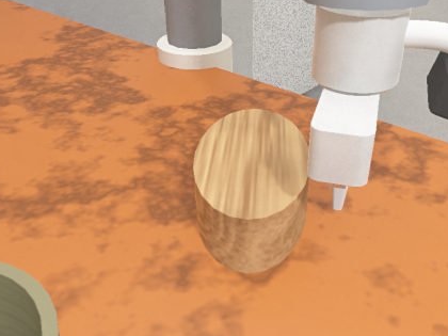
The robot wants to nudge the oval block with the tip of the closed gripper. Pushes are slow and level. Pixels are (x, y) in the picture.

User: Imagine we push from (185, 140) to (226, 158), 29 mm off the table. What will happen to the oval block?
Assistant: It slides along with almost no turn.
